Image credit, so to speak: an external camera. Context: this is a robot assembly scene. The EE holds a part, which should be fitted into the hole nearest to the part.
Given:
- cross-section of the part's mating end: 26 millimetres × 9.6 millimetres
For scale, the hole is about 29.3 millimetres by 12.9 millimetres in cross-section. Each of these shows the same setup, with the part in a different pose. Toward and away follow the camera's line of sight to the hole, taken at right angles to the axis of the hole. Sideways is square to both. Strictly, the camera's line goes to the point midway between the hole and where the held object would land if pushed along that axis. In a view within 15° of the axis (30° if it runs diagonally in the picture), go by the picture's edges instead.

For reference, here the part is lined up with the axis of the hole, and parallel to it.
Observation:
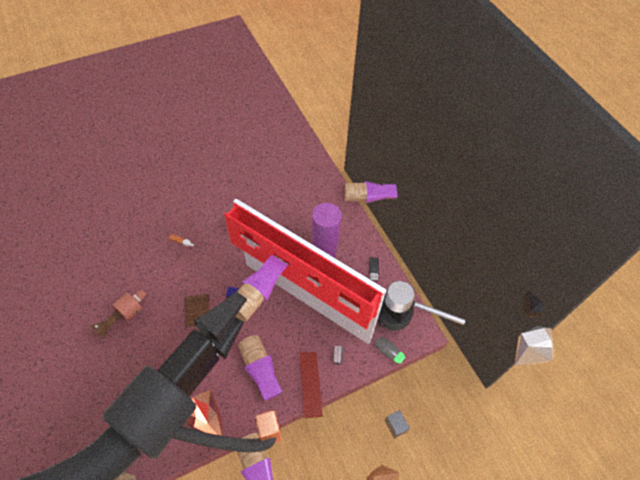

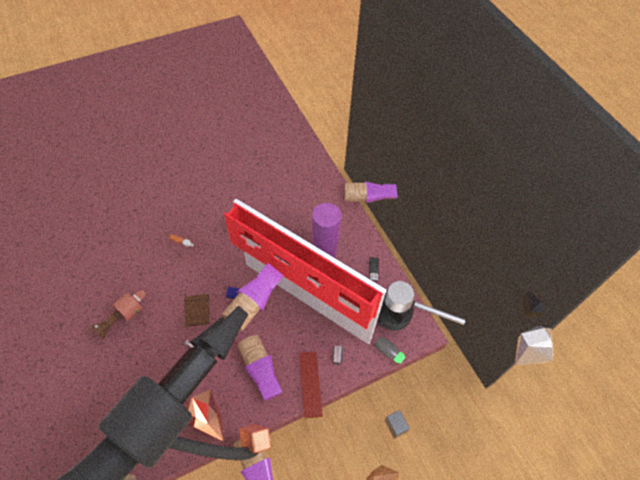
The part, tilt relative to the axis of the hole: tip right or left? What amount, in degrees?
left, 1°
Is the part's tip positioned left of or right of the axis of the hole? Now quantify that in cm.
right, 0.3 cm
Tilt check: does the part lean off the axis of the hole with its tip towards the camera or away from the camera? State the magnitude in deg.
towards, 1°
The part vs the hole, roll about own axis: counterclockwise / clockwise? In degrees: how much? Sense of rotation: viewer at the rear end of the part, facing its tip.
clockwise, 19°
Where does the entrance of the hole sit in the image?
(280, 260)
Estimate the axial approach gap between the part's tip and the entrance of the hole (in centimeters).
1.2 cm

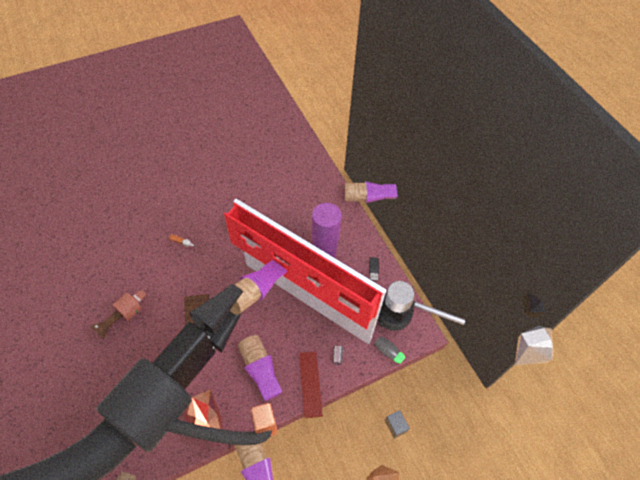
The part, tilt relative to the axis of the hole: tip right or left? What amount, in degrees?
right, 11°
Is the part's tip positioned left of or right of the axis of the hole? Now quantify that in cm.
right, 0.5 cm
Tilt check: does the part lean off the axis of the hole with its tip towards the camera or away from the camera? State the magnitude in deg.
away, 14°
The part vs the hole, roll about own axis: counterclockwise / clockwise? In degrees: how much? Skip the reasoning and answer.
0°
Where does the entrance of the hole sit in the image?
(280, 260)
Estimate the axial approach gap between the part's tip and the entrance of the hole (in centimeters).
0.4 cm

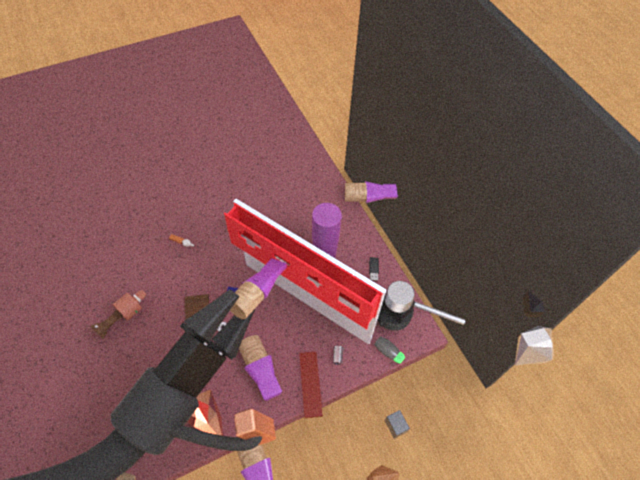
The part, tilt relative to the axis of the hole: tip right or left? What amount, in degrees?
right, 3°
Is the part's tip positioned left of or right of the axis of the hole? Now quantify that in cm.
right, 0.2 cm
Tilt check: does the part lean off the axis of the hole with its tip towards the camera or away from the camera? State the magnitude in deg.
away, 7°
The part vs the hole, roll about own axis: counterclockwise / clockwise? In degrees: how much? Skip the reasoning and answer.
counterclockwise, 24°
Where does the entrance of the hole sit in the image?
(280, 260)
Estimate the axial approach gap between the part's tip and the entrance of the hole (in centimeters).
0.2 cm

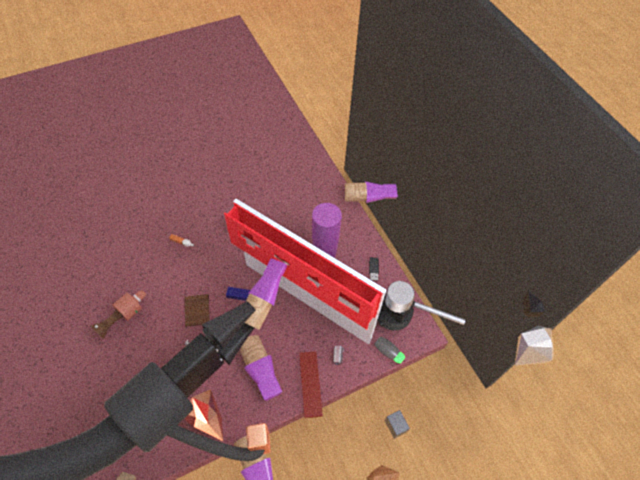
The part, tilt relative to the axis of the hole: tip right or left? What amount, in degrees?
left, 13°
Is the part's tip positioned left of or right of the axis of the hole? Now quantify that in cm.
right, 0.1 cm
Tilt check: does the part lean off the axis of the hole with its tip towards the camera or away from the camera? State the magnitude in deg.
towards, 13°
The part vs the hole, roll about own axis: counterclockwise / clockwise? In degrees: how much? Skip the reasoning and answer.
counterclockwise, 24°
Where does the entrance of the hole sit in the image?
(280, 260)
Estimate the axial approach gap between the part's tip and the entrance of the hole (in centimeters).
0.3 cm

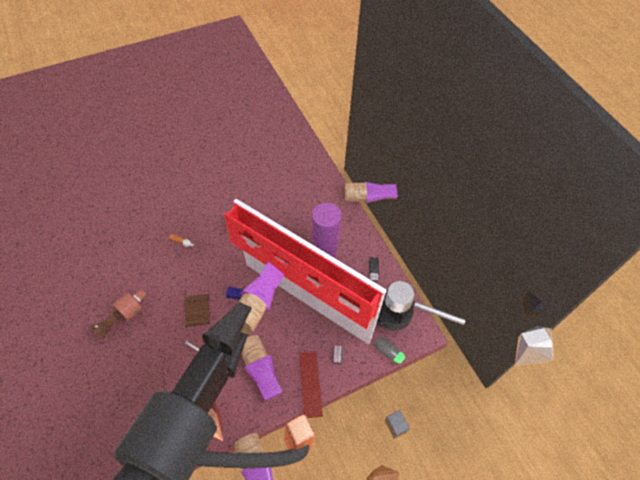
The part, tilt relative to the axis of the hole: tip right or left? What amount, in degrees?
left, 7°
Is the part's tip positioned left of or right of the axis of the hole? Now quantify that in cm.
right, 0.2 cm
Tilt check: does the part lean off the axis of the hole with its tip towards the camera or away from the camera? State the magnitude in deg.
away, 11°
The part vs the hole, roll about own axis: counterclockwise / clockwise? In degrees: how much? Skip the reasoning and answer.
clockwise, 31°
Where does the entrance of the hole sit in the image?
(280, 260)
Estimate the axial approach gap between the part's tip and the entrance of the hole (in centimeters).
2.1 cm

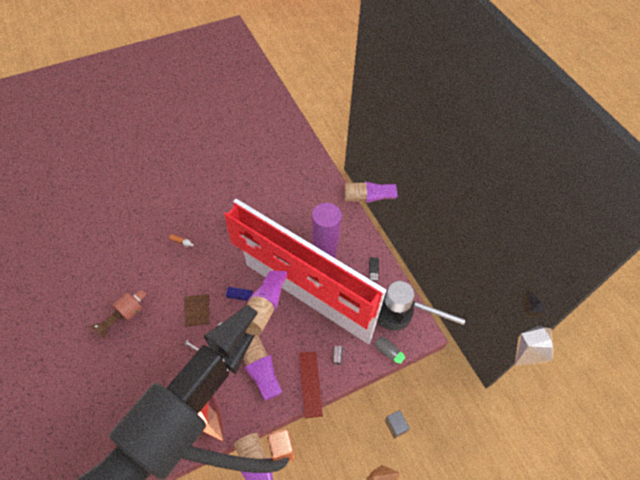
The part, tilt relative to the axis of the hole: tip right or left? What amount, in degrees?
left, 9°
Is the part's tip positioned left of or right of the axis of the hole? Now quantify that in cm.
right, 0.9 cm
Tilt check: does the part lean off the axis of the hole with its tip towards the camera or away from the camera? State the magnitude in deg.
away, 15°
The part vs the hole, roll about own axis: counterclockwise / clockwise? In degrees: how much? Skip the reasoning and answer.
counterclockwise, 25°
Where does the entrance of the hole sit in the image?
(280, 260)
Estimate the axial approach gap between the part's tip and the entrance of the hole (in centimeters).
1.4 cm

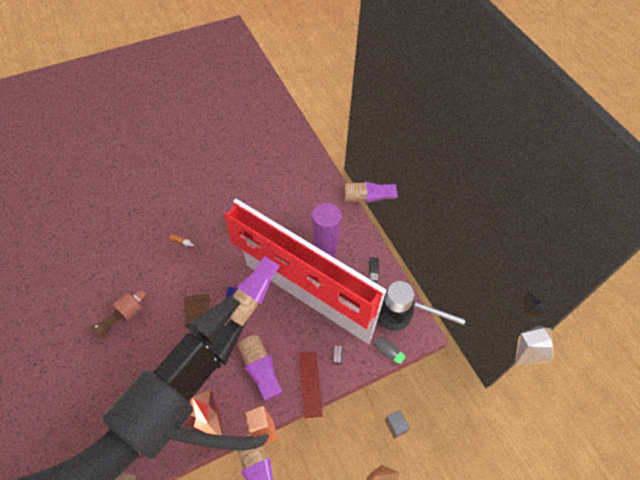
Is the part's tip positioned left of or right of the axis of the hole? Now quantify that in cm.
left, 0.6 cm
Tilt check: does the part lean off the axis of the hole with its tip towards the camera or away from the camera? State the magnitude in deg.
towards, 17°
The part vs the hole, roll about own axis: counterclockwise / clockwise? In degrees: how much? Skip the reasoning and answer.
counterclockwise, 10°
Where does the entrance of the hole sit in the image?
(280, 260)
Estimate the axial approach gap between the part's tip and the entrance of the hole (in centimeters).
0.8 cm
